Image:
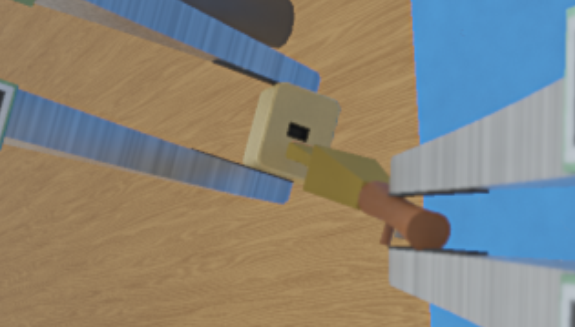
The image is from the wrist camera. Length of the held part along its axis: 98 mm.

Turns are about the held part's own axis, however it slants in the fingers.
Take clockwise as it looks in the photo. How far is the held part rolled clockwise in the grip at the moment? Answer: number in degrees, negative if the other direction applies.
11
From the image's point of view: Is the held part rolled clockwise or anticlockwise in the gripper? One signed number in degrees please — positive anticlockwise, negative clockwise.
-11
